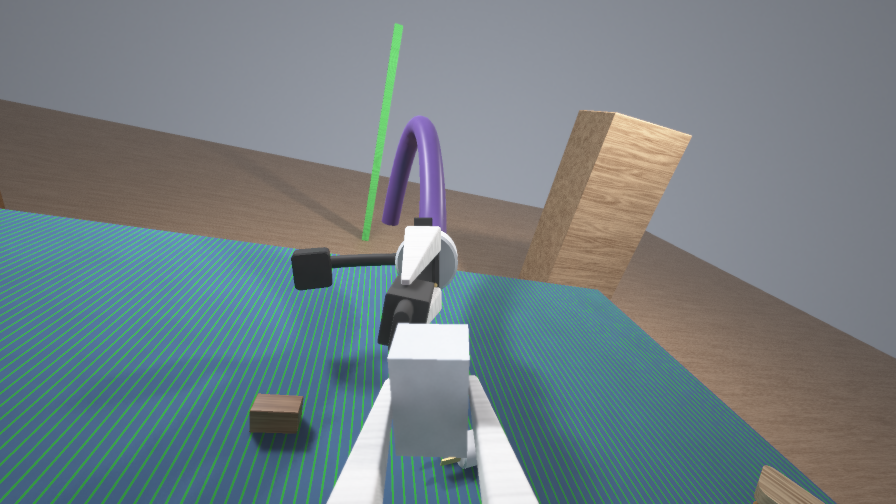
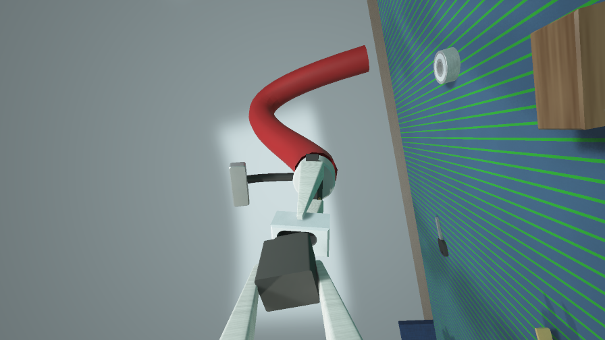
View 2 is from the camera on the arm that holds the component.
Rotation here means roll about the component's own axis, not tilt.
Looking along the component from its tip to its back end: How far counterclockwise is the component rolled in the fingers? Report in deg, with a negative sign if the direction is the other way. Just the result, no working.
-12

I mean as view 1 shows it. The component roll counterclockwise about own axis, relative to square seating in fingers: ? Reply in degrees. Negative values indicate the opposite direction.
-12

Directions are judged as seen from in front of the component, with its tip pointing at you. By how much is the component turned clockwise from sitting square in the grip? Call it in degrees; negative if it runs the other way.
12

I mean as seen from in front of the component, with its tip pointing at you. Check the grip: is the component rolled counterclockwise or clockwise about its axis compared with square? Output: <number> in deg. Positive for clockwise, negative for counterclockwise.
12
